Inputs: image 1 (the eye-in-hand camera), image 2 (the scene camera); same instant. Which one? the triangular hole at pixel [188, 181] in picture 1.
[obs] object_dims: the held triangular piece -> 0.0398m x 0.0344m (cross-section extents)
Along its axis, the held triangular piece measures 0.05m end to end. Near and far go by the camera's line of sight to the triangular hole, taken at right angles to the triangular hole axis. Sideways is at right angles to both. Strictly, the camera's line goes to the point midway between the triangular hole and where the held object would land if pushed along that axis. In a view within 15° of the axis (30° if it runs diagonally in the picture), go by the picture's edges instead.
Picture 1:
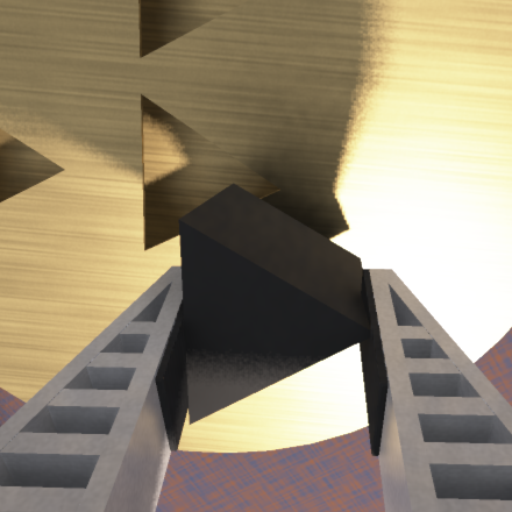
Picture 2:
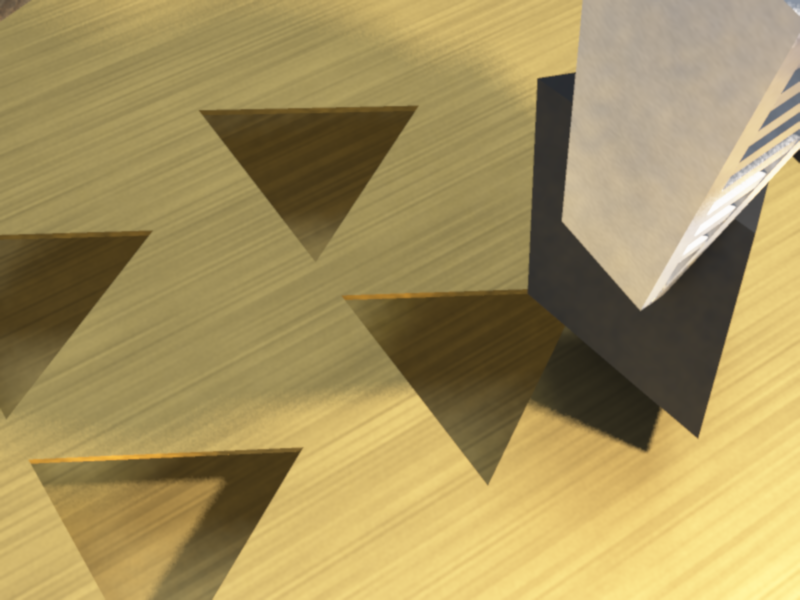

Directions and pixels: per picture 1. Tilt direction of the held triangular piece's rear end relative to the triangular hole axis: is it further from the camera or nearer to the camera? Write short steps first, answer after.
If it were straight, the held triangular piece would be seen about 23° from end-on
It's seen about 17° from end-on
Its rear end leans 23 - 17 = 6° nearer to the camera, so its leading end points further from the camera
=> Nearer
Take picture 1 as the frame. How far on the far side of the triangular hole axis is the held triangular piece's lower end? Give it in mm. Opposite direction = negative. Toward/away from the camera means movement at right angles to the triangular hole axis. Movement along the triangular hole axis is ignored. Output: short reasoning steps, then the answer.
Picture 1: leading end at (276, 256), triangular hole at (188, 181)
Picture 2: leading end at (655, 326), triangular hole at (471, 351)
Let g be the gap along the axis, d the offset away from picture 1's camera, and s the offset to the right in picture 1
s ≈ 30.6 mm
In picture 1 it looks -1.6 mm out along the axis: 0.33 g + 0.89 d - 0.3 s = -1.6
In picture 2 it looks 10.1 mm out along the axis: 0.53 g - 0.78 d + 0.34 s = 10.1
Solving: g = 7.7 mm, d = 5.6 mm
=> 5.6
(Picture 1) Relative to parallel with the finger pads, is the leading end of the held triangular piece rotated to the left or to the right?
Right
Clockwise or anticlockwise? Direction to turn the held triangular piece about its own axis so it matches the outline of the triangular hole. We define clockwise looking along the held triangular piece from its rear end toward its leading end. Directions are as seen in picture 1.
Clockwise
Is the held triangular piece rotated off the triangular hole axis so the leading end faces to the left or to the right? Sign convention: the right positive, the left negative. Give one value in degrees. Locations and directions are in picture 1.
5
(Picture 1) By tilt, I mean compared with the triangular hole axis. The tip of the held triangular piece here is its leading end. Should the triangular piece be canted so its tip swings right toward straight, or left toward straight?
Left
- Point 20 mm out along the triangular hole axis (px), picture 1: (169, 201)
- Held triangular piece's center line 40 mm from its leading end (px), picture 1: (255, 309)
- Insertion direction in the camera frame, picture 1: [0.04, -0.36, 0.93]
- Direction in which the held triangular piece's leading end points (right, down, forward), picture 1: [0.08, -0.24, 0.97]
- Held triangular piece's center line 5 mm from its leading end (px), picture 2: (659, 308)
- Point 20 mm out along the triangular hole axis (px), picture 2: (483, 287)
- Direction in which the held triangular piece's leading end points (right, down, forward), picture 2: [0.06, 0.61, 0.79]
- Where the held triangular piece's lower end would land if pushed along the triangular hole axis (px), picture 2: (645, 350)
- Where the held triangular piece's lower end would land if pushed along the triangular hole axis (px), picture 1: (278, 245)
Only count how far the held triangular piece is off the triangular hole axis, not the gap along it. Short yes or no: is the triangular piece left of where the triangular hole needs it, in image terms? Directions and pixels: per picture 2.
No
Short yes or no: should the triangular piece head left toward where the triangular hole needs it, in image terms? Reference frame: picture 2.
Yes
